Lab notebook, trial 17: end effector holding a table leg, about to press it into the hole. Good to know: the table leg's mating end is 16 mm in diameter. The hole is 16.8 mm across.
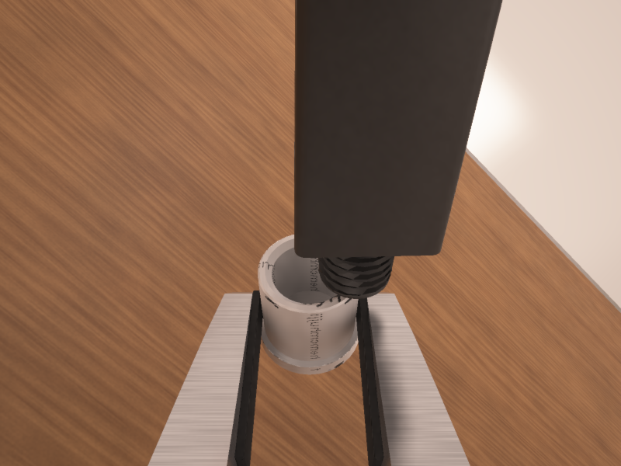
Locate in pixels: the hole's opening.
(309, 268)

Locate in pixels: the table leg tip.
(354, 271)

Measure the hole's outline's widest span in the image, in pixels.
76 px

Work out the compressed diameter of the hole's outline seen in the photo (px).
59 px

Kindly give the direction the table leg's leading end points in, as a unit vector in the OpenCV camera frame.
[0.00, 0.69, 0.72]

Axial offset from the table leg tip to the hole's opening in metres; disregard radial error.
0.0006 m

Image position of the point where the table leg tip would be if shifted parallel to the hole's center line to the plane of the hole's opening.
(354, 272)

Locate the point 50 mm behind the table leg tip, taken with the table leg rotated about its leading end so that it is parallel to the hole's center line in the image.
(379, 42)

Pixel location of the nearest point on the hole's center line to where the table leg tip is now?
(309, 266)

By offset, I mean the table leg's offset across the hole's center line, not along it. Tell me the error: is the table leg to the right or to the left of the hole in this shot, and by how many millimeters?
To the right, 9.8 millimeters

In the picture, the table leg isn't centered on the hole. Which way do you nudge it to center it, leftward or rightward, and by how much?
Leftward, 9.8 mm

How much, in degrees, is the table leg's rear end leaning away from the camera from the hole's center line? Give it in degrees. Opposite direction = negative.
0
